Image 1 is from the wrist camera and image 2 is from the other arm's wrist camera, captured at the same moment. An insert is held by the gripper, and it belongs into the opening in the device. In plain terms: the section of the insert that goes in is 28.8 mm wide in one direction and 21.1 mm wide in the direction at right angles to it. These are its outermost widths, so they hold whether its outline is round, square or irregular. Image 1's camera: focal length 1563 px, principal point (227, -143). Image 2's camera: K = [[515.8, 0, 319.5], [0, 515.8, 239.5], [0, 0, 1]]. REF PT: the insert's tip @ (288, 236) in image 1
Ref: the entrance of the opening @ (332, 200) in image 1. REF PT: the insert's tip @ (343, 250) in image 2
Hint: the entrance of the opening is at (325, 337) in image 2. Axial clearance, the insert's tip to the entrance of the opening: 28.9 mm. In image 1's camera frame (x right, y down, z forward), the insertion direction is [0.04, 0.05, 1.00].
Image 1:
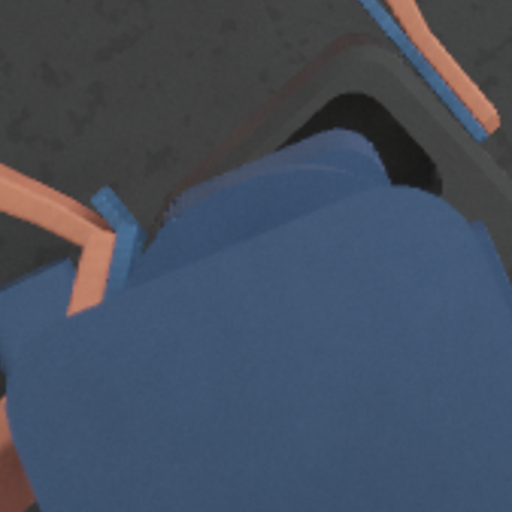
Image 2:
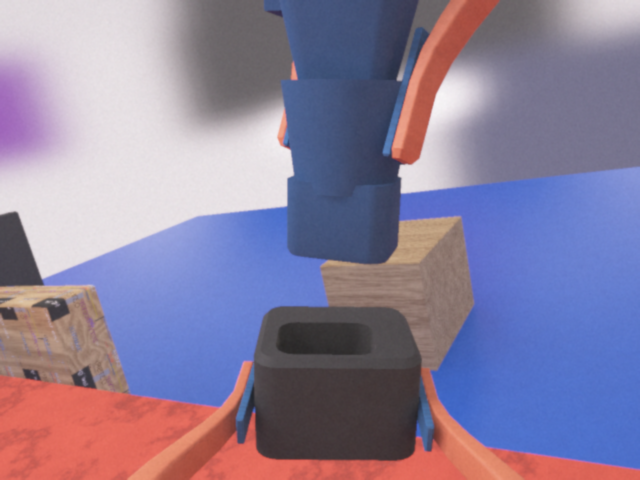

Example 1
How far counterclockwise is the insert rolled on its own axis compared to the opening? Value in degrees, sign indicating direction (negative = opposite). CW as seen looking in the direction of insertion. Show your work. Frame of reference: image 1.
Across its tip, its midline runs from (189, 278) to (388, 194)
Matched to the opening, that would run from (208, 309) to (368, 162)
So it's rolled about 19° clockwise
=> -19
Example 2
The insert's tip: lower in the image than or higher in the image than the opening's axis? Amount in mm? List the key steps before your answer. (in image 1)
Tip at (288, 236), opening at (332, 200)
Gap along the axis ≈ 28.9 mm
Pushed straight in, it lands at (289, 197)
Its miss has a component of 2.3 px up in the image
Scale that way ≈ 6.99 px/mm
Offset = 2.3 / 6.99 = 0.3 mm
=> Higher, 0.3 mm
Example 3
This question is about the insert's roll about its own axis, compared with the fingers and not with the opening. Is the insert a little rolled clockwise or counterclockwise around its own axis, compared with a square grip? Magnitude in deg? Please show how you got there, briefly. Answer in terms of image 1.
Across its tip, its midline runs from (189, 278) to (388, 194)
Square in the fingers, that would run from (180, 233) to (397, 239)
So it's rolled about 24° counterclockwise
=> Counterclockwise, 24°
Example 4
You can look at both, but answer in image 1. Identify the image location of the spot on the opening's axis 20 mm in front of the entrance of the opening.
(336, 226)
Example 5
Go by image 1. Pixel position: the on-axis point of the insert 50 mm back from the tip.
(287, 338)
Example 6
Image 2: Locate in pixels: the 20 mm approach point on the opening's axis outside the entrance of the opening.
(326, 275)
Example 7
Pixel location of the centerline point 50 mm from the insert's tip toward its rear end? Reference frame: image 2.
(348, 62)
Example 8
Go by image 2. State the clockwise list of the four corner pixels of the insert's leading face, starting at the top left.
(284, 254), (309, 237), (398, 246), (383, 266)
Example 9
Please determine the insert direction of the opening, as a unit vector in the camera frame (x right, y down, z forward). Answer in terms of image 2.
[-0.01, 0.96, 0.27]
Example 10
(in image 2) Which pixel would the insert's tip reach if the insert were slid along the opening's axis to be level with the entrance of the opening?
(340, 344)
